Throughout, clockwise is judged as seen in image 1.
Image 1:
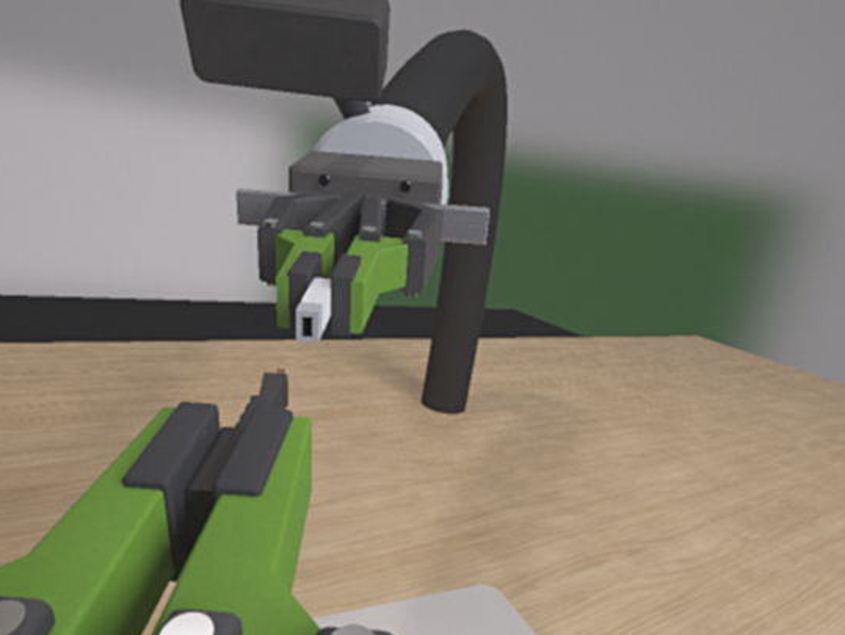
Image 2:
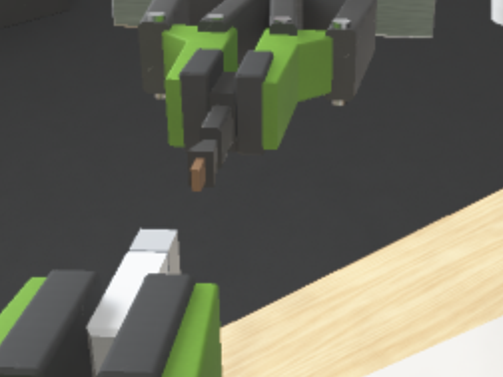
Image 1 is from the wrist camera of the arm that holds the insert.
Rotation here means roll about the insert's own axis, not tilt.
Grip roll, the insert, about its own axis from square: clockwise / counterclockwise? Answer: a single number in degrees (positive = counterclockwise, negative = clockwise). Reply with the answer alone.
0.0

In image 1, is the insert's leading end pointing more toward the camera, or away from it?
Away
